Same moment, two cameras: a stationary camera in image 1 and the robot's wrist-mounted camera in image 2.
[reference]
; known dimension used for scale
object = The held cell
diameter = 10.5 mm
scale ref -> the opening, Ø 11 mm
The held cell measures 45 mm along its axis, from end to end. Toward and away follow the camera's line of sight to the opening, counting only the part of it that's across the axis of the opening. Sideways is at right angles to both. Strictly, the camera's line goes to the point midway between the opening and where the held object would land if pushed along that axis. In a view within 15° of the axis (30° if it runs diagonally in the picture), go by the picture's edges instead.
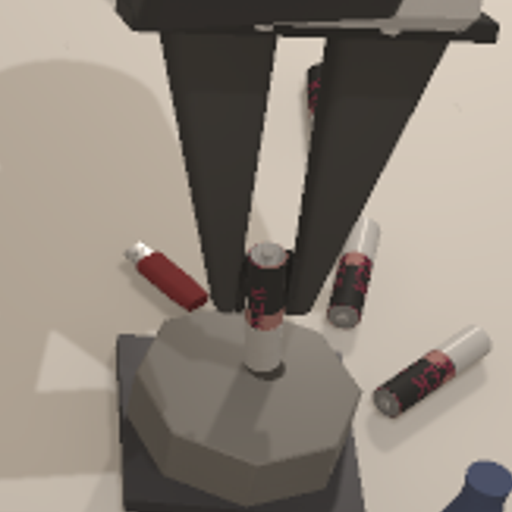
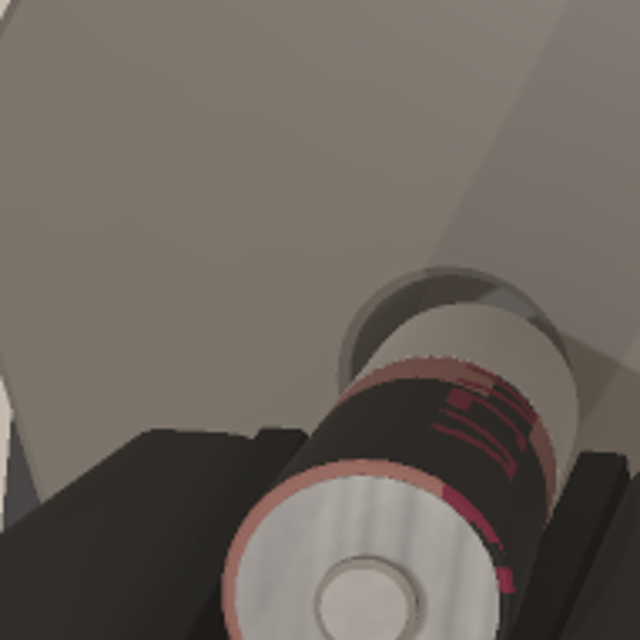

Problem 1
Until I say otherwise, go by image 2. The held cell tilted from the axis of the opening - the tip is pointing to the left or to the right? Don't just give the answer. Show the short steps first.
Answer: Tip at (471, 406)
30 mm back along its center line: (408, 526)
If it were straight, that would be at (298, 527)
The difference has a component of 108.1 px to the right
At about 24.39 px/mm, that's 108.1 / 24.39 = 4.4 mm
Its tail end leans asin(4.4 / 30) = 8° that way, so its tip points to the left
Answer: Left
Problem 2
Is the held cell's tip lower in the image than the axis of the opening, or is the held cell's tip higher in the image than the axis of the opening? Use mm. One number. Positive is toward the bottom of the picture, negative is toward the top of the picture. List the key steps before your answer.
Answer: Tip at (471, 406), opening at (455, 384)
Gap along the axis ≈ 2.0 mm
Pushed straight in, it lands at (481, 400)
Its miss has a component of 15.9 px toward the bottom of the picture
Scale that way ≈ 19.62 px/mm
Offset = 15.9 / 19.62 = 0.8 mm
Answer: 0.8
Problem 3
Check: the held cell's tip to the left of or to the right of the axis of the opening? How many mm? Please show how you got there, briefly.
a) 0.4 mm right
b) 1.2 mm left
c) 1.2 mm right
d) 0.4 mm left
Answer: Tip at (471, 406), opening at (455, 384)
Gap along the axis ≈ 2.0 mm
Pushed straight in, it lands at (481, 400)
Its miss has a component of 24.6 px to the right
Scale that way ≈ 19.72 px/mm
Offset = 24.6 / 19.72 = 1.2 mm
Answer: c
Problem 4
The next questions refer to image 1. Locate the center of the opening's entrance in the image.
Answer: (265, 366)
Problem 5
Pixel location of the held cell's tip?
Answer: (261, 359)
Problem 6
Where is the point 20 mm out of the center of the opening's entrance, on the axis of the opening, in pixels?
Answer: (278, 318)
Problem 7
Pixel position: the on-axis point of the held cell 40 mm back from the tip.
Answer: (267, 264)
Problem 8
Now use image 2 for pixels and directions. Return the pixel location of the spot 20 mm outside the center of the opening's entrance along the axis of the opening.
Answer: (346, 455)
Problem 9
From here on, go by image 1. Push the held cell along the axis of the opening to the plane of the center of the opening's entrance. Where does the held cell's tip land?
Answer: (260, 364)
